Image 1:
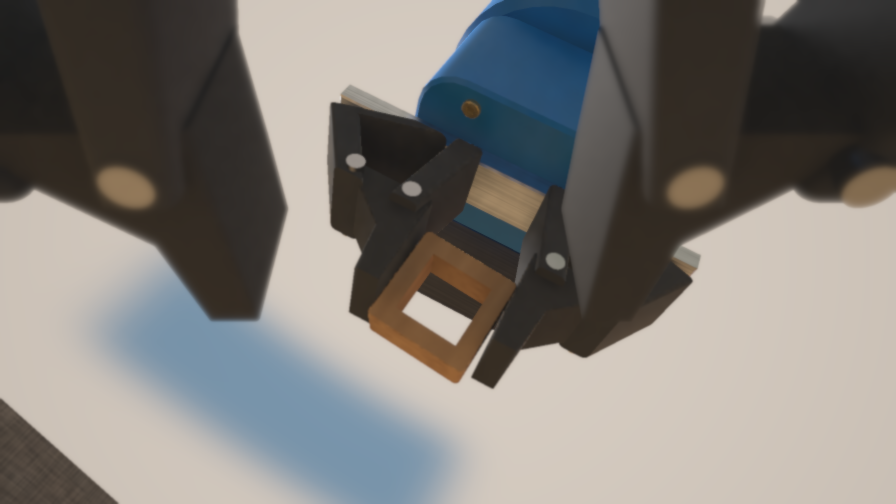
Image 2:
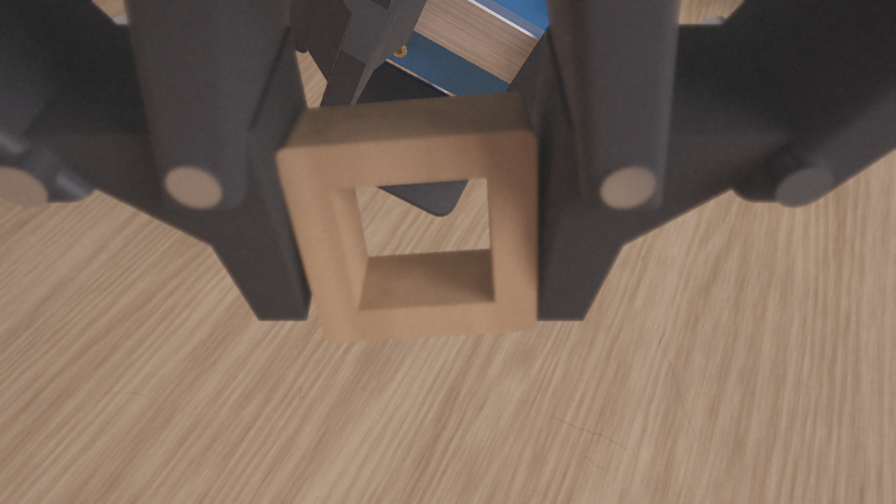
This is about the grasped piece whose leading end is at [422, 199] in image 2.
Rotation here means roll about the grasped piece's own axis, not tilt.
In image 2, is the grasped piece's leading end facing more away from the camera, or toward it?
away
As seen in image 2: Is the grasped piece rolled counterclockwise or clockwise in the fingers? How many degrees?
counterclockwise, 5°
